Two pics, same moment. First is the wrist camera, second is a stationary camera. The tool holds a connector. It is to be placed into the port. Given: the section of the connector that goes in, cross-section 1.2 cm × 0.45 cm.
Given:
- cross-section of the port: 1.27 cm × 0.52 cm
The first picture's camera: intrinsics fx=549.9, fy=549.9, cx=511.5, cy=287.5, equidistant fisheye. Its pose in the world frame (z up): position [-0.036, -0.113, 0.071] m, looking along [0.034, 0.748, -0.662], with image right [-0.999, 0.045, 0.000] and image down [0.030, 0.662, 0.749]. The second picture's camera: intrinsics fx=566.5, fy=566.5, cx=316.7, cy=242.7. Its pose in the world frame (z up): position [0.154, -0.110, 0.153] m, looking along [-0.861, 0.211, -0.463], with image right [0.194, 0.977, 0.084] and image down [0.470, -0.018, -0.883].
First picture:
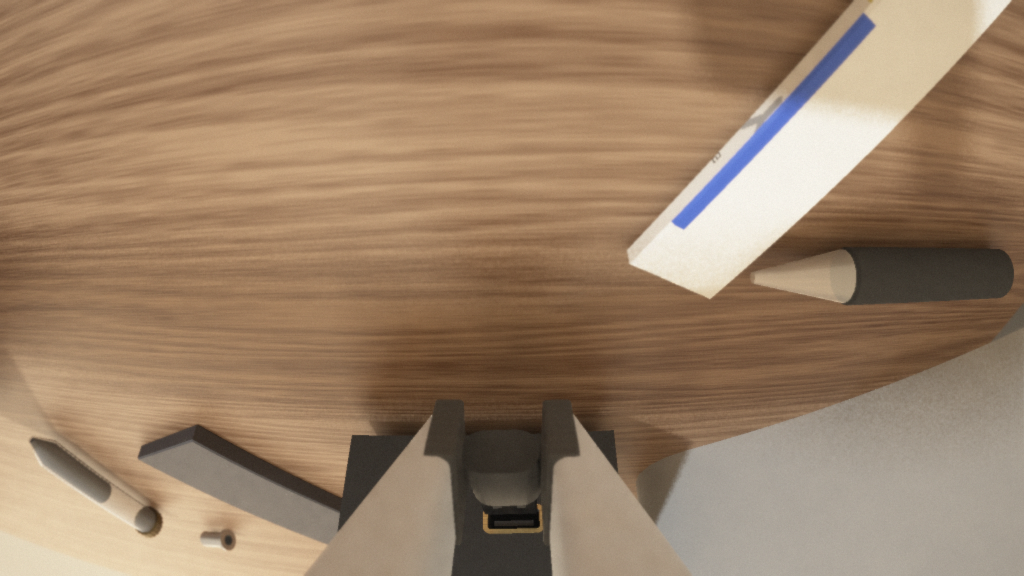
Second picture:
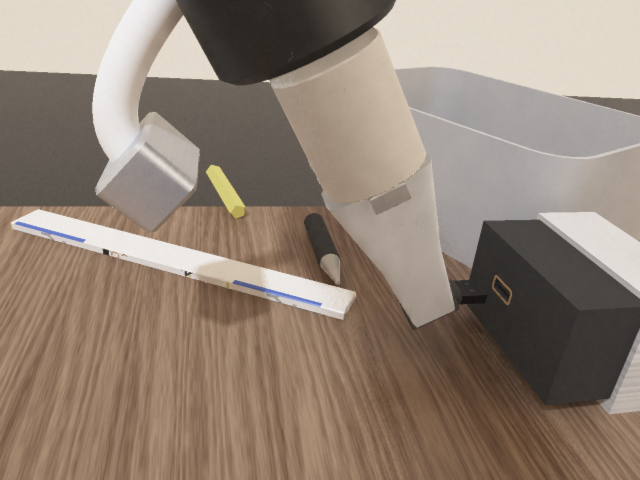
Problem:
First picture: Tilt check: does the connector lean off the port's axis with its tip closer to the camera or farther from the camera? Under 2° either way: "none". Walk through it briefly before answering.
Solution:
If it were straight, the connector would be seen about 19° from end-on
It's seen about 19° from end-on
Its tail end leans 19 - 19 = 0°
Final answer: none
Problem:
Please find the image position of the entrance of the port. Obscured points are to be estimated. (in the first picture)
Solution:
(513, 518)
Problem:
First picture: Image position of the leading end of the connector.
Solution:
(510, 505)
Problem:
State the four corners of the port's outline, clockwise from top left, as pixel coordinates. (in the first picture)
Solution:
(487, 509), (539, 508), (539, 528), (487, 529)
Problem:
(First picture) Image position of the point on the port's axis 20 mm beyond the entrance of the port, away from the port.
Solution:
(507, 491)
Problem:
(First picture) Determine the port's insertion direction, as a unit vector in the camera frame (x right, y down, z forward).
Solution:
[0.06, 0.66, 0.75]
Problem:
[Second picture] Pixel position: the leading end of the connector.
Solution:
(480, 291)
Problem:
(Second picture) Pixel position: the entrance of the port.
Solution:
(501, 289)
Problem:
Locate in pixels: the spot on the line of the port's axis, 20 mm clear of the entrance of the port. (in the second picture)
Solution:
(459, 292)
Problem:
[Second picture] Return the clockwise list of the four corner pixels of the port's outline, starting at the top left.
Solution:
(496, 277), (510, 292), (507, 303), (493, 287)
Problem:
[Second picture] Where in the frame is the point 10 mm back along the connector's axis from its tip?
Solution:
(458, 292)
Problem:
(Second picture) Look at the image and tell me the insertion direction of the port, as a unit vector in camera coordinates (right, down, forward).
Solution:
[0.97, -0.03, 0.23]
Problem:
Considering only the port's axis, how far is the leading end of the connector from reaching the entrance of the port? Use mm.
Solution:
10.2 mm
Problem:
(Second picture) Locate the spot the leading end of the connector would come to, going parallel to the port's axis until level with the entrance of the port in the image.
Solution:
(501, 290)
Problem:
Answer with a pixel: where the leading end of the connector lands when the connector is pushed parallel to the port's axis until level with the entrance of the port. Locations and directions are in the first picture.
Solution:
(513, 518)
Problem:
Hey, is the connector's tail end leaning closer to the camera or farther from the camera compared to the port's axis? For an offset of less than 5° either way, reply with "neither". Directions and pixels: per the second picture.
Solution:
neither
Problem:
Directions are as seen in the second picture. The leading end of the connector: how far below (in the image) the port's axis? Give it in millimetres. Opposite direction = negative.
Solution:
+0.1
